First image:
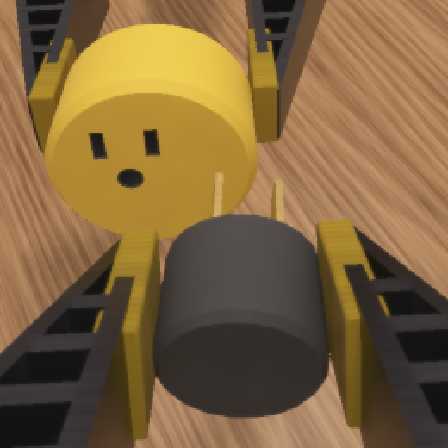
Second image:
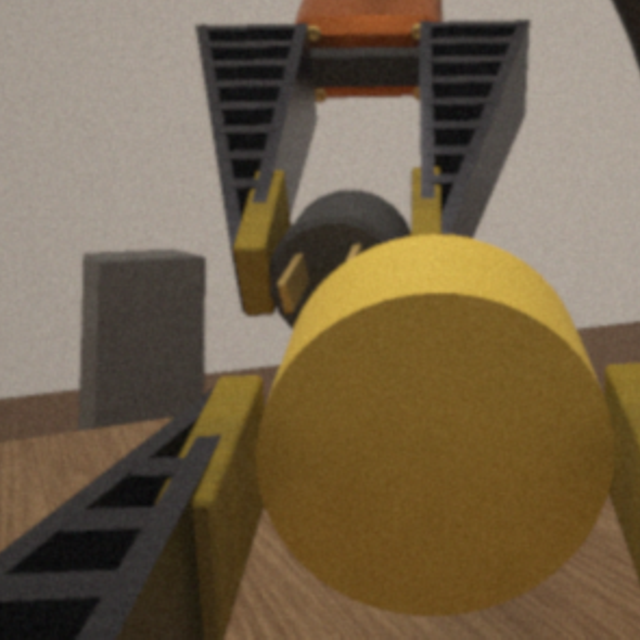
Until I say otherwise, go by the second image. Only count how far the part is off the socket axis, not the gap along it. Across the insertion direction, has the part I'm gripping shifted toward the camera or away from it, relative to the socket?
It has shifted away from the camera.
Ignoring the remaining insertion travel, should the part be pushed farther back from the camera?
No.
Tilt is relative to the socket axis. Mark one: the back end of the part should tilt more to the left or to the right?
left
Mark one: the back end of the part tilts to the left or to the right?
right
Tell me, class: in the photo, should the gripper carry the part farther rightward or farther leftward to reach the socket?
It should carry it farther rightward.
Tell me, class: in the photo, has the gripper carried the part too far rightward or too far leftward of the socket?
It has carried it too far leftward.
